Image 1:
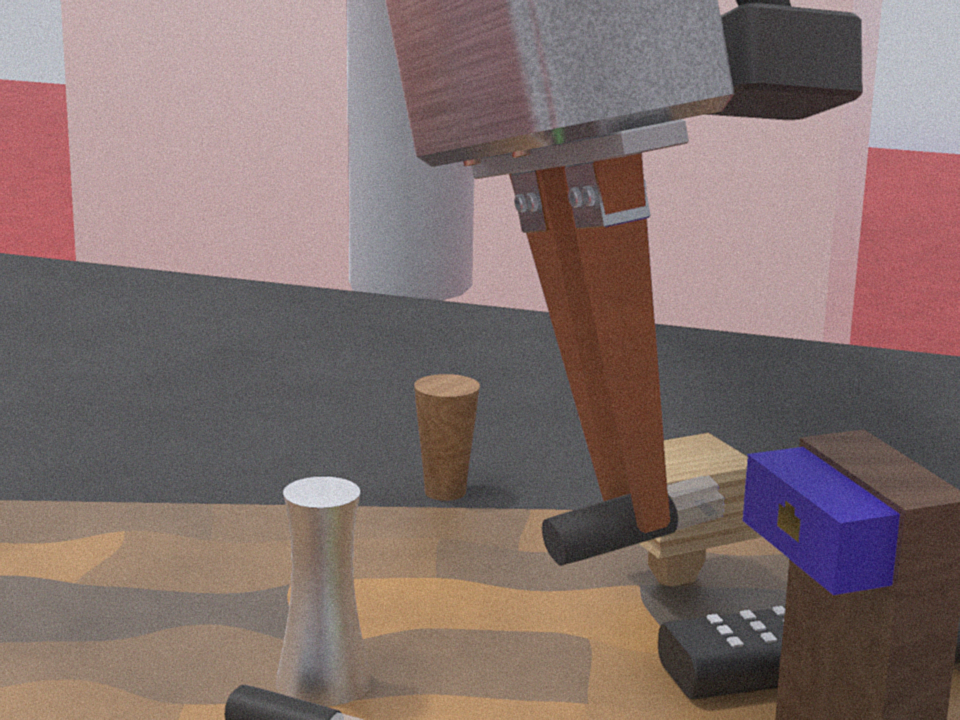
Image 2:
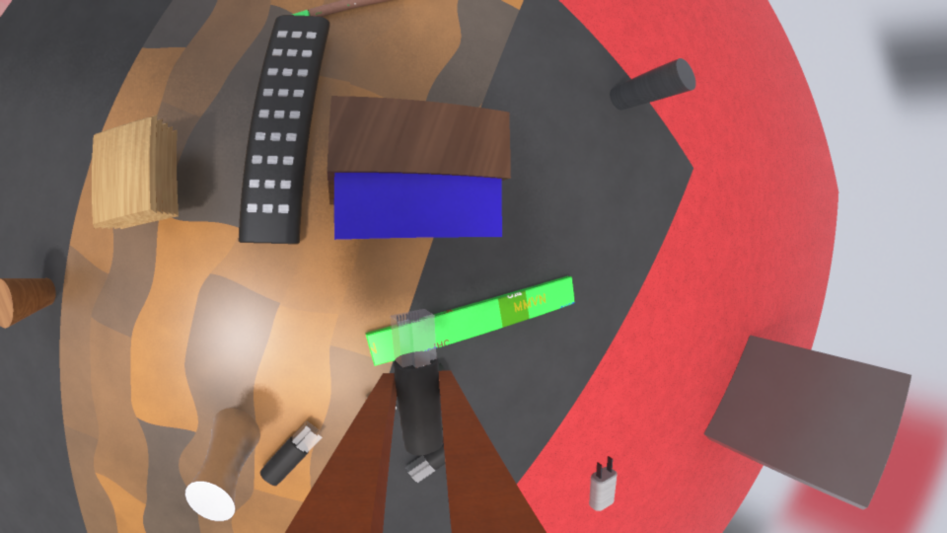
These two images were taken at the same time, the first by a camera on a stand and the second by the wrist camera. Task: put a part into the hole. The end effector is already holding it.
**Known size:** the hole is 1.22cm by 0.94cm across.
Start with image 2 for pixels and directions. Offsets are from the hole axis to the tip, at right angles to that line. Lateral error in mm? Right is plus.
-1.3 mm
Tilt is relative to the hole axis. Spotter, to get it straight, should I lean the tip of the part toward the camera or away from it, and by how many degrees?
Away from the camera, 7°
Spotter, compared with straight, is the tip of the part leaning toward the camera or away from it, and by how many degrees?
Toward the camera, 7°
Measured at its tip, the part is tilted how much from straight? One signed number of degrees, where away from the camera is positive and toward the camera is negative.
-7°
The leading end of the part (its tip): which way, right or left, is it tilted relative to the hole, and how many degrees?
Left, 2°
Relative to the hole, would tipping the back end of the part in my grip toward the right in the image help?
No
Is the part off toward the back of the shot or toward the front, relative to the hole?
Toward the front
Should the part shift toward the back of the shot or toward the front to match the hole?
Toward the back
